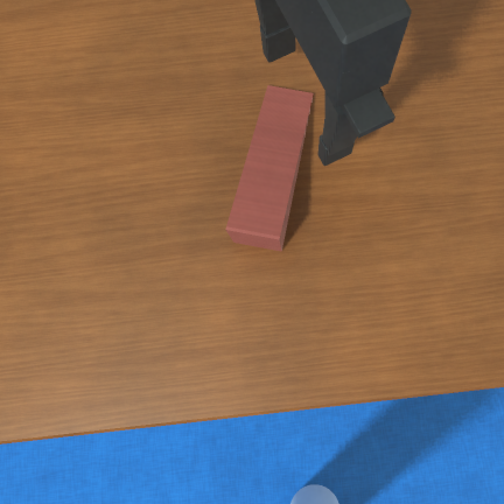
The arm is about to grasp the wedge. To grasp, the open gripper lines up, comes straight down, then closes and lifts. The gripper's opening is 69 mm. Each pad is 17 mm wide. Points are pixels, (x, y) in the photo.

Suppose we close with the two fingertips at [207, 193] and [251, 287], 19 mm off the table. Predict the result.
It slips out as the fingers close.
